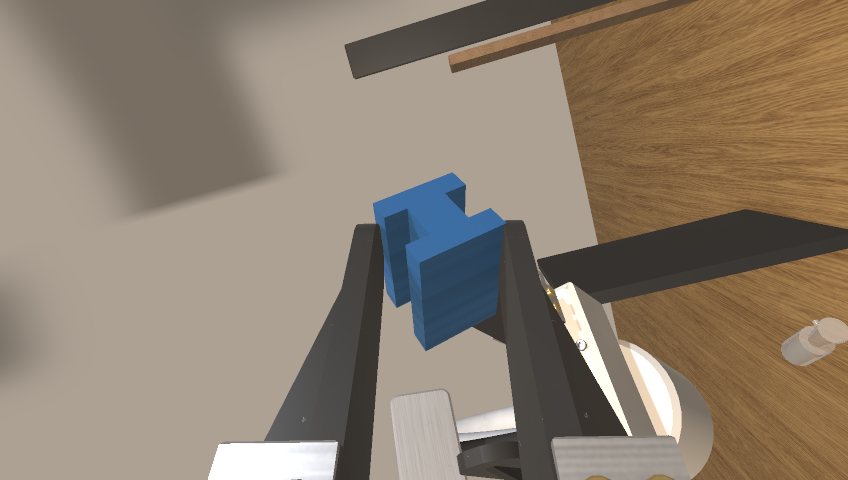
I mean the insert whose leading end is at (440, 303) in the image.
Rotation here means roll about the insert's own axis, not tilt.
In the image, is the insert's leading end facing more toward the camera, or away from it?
away
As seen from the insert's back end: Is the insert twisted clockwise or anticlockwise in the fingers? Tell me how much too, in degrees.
30° anticlockwise
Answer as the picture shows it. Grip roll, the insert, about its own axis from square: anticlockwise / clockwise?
anticlockwise
